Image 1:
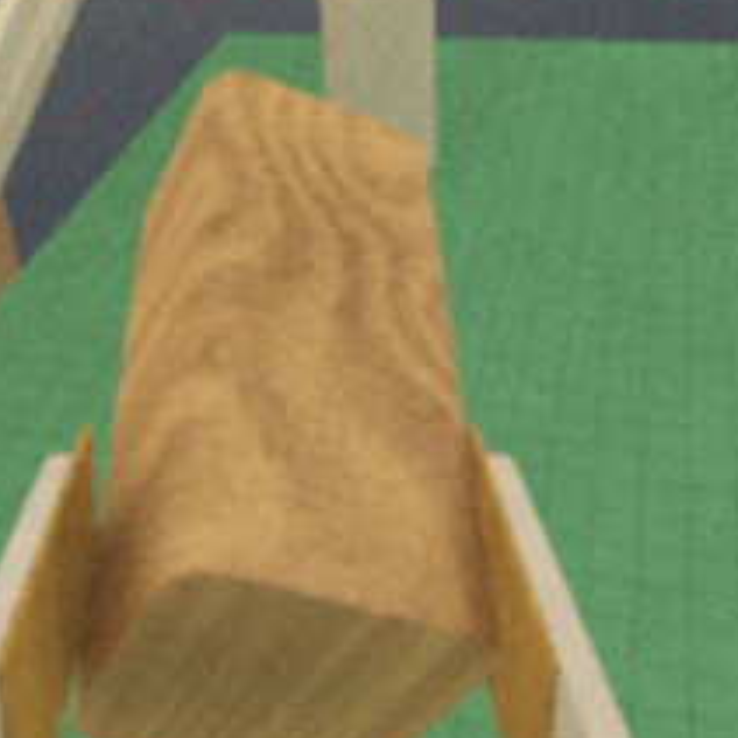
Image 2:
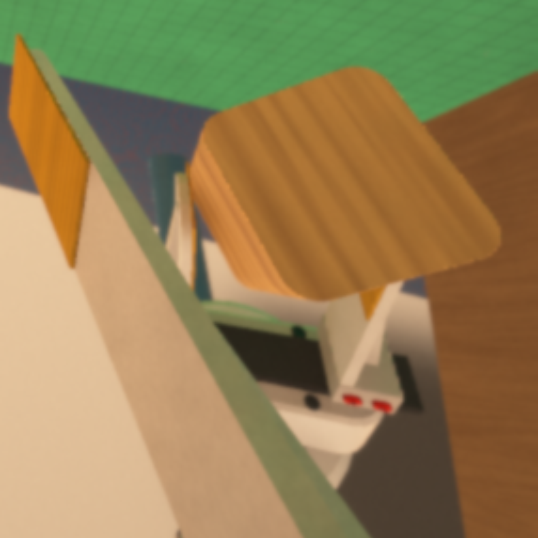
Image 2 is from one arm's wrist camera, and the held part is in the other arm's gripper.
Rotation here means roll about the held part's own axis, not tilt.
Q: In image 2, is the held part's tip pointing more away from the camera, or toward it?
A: toward
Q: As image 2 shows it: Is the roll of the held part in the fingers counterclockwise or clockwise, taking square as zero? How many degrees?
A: counterclockwise, 24.2°
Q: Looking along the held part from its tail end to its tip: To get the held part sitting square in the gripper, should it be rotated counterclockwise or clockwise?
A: counterclockwise
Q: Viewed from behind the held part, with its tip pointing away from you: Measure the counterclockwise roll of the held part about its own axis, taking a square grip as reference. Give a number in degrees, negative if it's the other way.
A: -24.2
